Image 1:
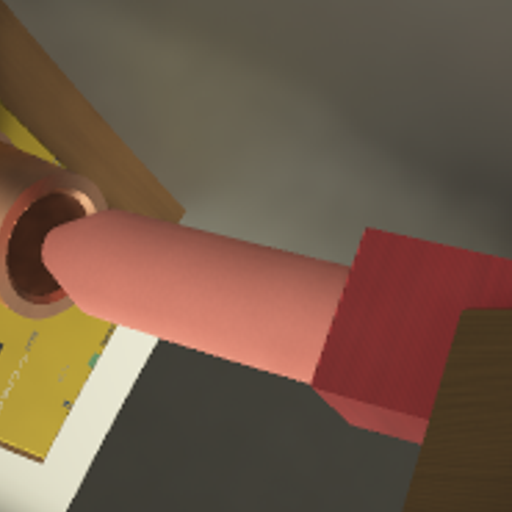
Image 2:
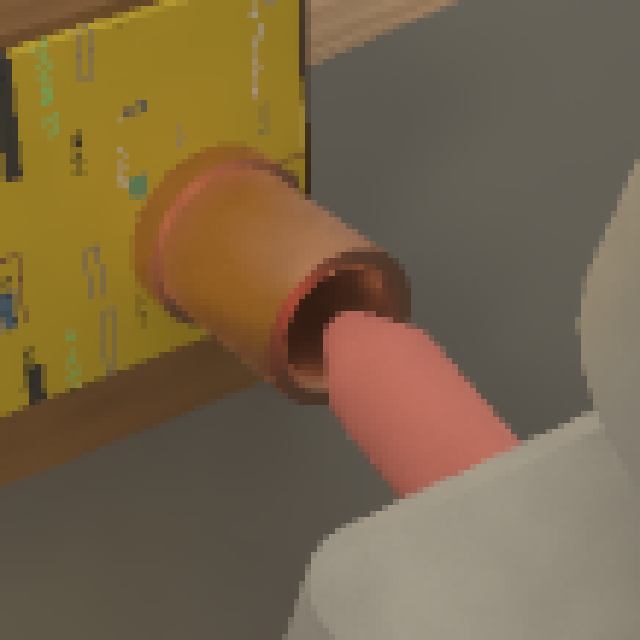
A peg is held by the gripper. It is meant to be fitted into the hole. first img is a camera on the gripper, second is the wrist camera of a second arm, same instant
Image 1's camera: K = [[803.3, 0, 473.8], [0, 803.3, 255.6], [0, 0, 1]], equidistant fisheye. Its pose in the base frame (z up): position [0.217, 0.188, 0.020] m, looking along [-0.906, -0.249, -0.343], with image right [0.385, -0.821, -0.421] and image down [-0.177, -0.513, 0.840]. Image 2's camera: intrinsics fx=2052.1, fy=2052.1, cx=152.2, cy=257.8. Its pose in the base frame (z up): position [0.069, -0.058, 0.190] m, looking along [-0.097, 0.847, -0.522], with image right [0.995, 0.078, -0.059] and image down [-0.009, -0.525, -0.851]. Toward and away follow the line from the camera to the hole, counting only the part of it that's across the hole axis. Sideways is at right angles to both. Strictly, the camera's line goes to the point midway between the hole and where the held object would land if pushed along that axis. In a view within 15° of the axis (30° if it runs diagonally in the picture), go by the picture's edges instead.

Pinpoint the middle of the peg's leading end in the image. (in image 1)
(56, 248)
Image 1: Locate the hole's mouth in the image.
(54, 247)
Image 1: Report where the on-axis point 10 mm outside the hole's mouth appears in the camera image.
(87, 264)
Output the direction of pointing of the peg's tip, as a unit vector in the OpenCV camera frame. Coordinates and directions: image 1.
[-0.96, -0.22, 0.17]
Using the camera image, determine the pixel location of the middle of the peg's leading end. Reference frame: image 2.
(345, 330)
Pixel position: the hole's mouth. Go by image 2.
(340, 328)
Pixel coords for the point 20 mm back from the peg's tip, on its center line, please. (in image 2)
(409, 409)
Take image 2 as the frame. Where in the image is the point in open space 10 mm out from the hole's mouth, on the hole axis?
(377, 357)
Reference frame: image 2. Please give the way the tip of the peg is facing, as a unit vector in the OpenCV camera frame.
[-0.43, -0.58, 0.69]
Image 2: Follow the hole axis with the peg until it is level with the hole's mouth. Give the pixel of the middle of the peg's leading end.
(342, 328)
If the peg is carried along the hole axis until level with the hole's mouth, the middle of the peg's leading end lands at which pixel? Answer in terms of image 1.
(53, 246)
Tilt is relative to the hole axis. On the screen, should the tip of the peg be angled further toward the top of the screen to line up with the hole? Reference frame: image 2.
No
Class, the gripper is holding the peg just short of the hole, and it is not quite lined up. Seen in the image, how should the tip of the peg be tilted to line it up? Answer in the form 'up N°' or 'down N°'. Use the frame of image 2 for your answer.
down 11°
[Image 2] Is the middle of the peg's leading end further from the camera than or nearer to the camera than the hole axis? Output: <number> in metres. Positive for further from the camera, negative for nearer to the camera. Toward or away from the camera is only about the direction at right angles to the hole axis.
0.0002
